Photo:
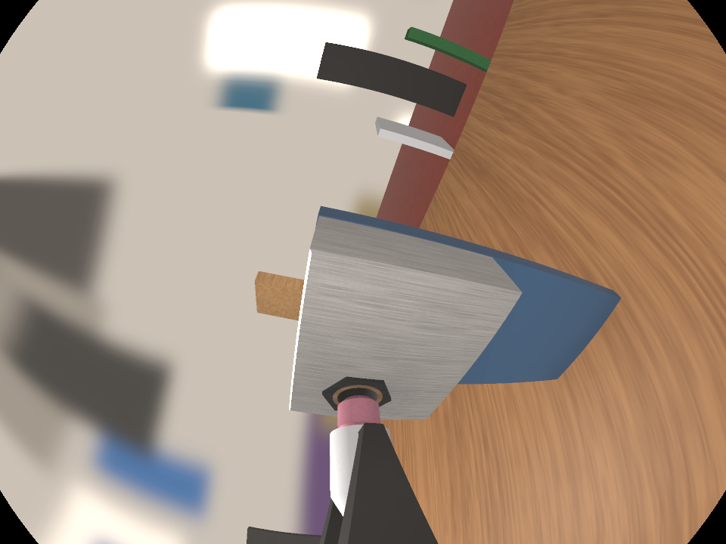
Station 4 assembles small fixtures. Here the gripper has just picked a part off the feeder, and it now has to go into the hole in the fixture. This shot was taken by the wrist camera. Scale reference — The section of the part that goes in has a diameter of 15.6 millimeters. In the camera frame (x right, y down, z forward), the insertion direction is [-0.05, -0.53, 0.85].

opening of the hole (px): (357, 398)
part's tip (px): (358, 401)
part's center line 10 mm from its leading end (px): (359, 425)
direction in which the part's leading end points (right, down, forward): [-0.06, -0.57, 0.82]
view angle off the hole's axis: 59°
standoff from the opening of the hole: 1.6 mm
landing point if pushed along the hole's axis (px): (357, 398)
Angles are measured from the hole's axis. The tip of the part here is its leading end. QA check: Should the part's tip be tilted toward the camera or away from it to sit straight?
The tip should be tilted 3° away from the camera.
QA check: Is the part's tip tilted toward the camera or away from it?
The tip is tilted 3° toward the camera.
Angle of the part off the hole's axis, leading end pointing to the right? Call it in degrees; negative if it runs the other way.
-1
